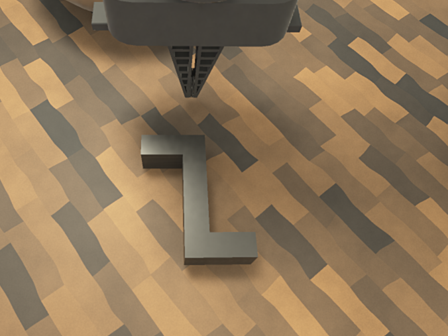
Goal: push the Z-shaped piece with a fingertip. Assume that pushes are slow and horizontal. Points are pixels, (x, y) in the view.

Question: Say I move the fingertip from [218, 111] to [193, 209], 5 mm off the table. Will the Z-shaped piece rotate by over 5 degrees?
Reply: Yes.
